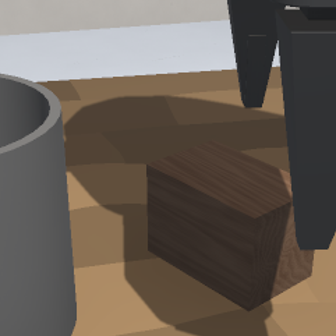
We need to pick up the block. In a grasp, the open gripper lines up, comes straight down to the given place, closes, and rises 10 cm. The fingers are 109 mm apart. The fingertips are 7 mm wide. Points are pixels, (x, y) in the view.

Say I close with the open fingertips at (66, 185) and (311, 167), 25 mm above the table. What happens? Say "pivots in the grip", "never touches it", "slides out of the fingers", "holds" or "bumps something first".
slides out of the fingers
